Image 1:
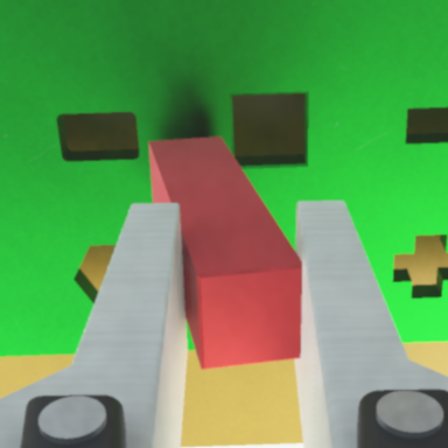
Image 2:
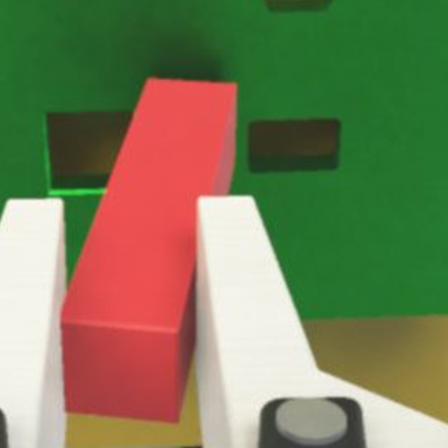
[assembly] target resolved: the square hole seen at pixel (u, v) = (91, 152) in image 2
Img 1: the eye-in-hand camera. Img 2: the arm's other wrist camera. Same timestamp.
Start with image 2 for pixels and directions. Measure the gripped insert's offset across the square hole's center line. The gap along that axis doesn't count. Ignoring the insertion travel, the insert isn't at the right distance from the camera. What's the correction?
Move it farther from the camera.

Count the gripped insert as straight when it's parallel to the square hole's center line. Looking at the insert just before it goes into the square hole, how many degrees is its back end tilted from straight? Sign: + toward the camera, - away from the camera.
-2.9°

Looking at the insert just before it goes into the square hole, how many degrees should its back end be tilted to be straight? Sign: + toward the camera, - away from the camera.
+2.9°

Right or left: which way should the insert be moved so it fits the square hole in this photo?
left

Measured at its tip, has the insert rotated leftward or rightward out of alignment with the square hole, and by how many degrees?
Rightward, 10.6°
